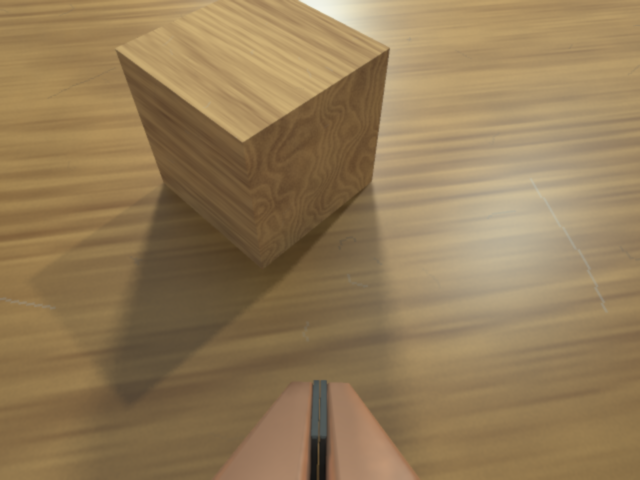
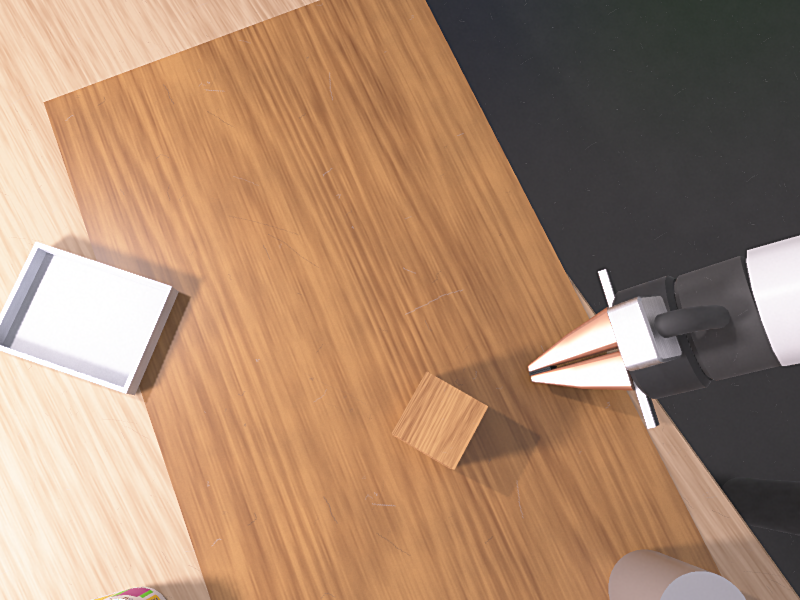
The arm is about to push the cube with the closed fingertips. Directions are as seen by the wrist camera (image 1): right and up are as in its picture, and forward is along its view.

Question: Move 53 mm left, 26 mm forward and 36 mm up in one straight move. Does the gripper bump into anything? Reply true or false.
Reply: false
